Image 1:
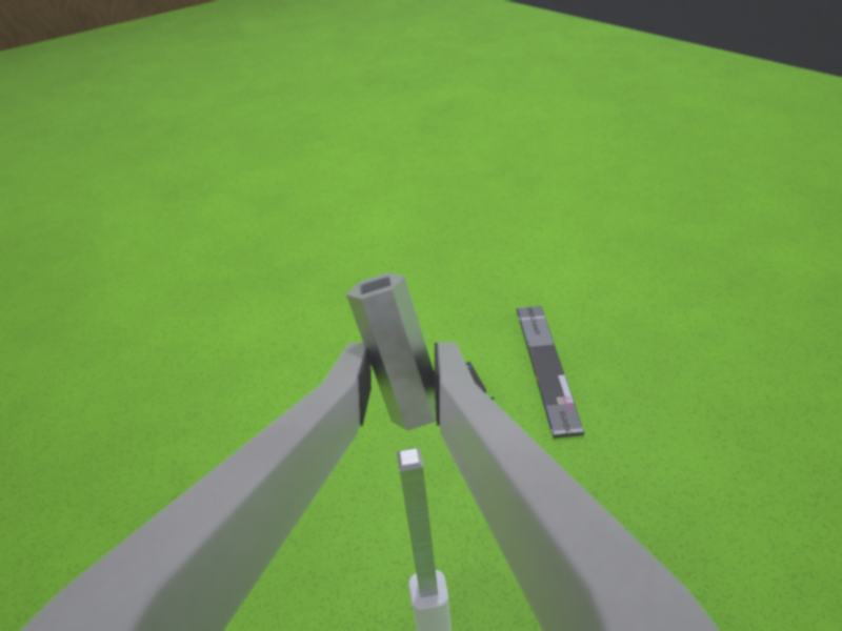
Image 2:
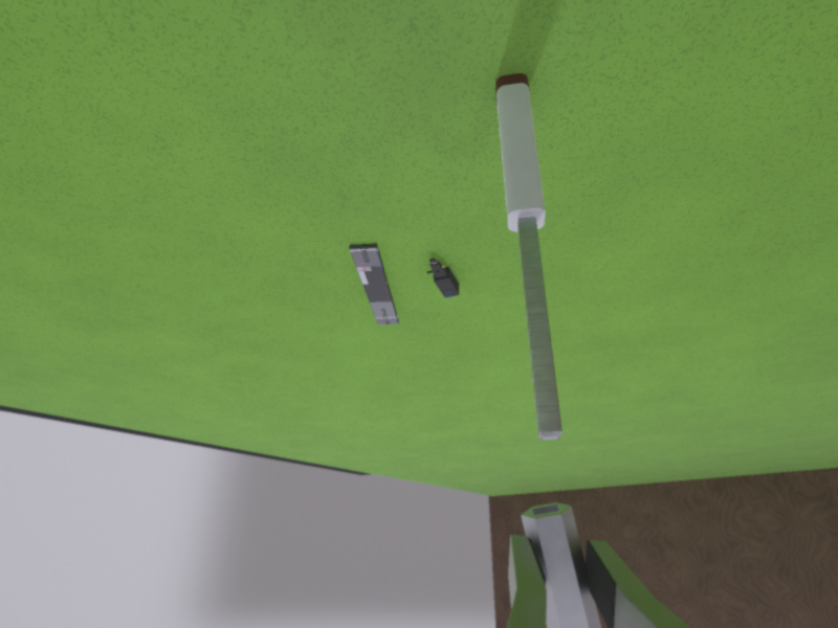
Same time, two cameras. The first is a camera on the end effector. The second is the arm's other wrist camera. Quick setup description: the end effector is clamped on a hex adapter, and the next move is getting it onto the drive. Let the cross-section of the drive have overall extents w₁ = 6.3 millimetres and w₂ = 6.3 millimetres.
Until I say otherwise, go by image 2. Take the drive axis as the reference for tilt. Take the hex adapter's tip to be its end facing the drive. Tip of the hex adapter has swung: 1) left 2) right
1
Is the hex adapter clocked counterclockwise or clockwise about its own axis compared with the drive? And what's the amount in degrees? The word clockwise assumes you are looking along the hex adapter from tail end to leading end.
counterclockwise, 2 degrees
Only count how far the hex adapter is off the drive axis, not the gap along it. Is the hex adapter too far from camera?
No
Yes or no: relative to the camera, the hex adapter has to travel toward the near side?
No
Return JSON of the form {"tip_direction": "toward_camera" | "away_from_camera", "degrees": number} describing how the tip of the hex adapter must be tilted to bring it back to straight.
{"tip_direction": "away_from_camera", "degrees": 19}
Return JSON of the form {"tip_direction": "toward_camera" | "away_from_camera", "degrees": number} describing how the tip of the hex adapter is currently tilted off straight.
{"tip_direction": "toward_camera", "degrees": 19}
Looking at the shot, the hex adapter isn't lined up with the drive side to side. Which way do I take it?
Right
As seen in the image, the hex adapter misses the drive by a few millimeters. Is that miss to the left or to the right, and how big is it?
To the left, 3.3 mm
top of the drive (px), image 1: (409,456)
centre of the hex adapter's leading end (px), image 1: (418,414)
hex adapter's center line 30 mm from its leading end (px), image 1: (380,301)
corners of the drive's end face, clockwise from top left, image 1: (398,450), (417,447), (420,463), (400,466)
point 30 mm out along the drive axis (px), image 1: (398,377)
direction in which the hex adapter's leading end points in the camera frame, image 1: [0.27, 0.88, 0.38]
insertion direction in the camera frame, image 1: [0.07, 0.75, 0.65]
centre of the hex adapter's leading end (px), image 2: (545,509)
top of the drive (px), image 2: (550,437)
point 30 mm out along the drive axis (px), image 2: (563,555)
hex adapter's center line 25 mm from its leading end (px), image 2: (569,610)
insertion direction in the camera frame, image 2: [0.00, -0.90, 0.44]
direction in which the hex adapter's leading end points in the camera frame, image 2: [-0.21, -0.97, 0.16]
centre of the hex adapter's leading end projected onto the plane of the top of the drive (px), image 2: (538,436)
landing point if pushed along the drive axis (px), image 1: (423,462)
